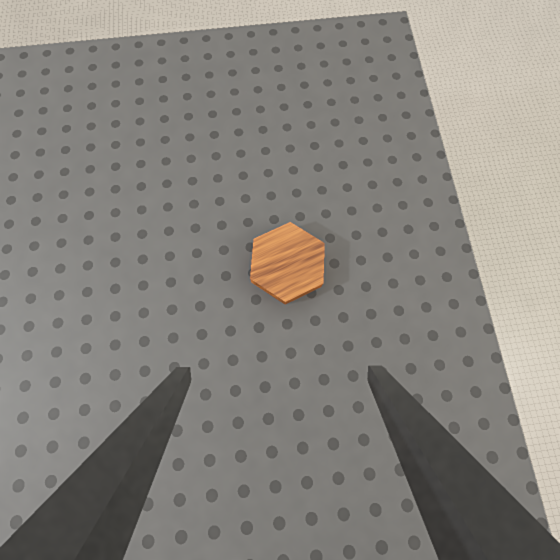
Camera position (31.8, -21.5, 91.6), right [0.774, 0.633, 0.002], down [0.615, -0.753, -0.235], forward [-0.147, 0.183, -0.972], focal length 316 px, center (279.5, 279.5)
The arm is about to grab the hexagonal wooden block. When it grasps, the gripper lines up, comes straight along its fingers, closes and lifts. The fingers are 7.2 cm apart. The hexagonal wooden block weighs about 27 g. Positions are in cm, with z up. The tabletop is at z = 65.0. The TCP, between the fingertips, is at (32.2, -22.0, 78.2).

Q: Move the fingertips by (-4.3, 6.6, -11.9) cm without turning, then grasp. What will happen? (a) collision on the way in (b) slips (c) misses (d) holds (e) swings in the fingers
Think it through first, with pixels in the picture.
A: Open fingertips: (246, 267) and (332, 266)
Their height above the table: 1.2 cm
Way in: clear.
The fingers overlap it by 0.5 cm from their tips.
Width at the pads: 6.0 cm
Once gripped, the pads press on it head-on.
Weight: about 27 g
Center of mass: (287, 263)
The pads can hold that.
Answer: d

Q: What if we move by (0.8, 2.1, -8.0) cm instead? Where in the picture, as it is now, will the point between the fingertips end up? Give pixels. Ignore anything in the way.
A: (309, 348)

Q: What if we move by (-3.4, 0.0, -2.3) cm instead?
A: (226, 325)

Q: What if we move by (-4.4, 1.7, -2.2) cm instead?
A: (233, 285)

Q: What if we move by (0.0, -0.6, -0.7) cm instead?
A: (270, 382)
